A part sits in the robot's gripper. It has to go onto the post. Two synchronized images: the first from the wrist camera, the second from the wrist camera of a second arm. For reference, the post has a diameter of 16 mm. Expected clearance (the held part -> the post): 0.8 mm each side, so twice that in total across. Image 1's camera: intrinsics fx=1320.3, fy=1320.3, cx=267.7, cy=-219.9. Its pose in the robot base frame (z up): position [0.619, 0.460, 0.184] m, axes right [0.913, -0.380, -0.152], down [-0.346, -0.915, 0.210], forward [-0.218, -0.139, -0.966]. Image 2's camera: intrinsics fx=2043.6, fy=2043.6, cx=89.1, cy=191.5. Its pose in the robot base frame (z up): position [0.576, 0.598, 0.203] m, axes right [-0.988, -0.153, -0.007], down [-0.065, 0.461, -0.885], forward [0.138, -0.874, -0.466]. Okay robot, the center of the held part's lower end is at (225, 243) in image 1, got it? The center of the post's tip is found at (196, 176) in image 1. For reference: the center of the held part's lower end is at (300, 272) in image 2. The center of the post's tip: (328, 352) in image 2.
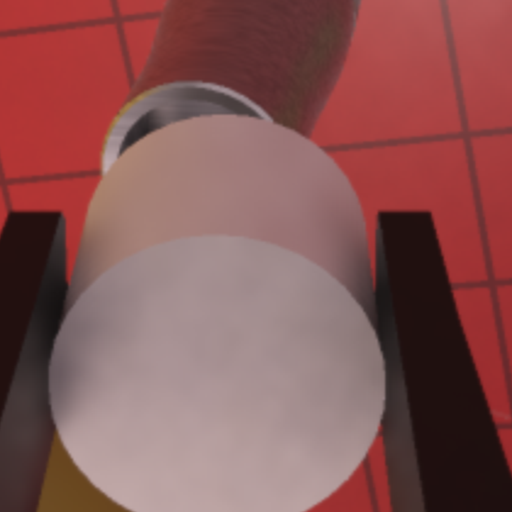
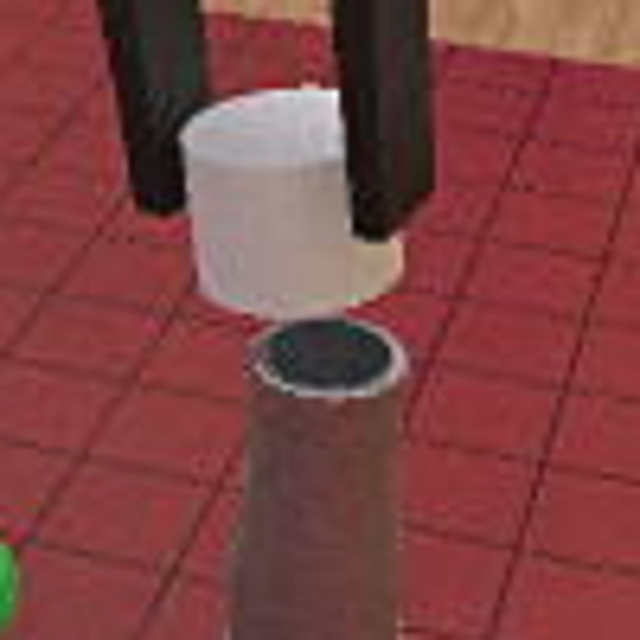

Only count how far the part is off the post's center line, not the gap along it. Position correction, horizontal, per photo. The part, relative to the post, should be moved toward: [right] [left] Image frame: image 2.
Right

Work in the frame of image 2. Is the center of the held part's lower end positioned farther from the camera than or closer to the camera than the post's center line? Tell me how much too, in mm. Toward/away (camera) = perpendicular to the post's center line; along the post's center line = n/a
2.2 mm farther

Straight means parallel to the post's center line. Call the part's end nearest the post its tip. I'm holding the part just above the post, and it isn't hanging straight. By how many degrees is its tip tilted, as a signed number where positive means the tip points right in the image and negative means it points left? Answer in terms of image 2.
8°

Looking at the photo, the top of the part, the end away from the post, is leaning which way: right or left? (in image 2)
left

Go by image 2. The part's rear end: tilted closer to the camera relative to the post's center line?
no

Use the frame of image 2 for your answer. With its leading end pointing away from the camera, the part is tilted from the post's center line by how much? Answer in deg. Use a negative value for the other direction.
-4
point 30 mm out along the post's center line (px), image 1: (90, 435)
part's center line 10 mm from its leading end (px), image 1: (220, 326)
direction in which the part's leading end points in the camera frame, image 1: [0.00, -0.21, 0.98]
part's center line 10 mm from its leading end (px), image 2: (291, 182)
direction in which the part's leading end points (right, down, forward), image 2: [0.14, 0.91, 0.39]
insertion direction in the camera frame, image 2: [0.01, 0.88, 0.47]
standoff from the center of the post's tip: 8.1 mm
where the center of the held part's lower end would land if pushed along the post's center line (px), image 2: (297, 339)
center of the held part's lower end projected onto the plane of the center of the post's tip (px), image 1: (244, 187)
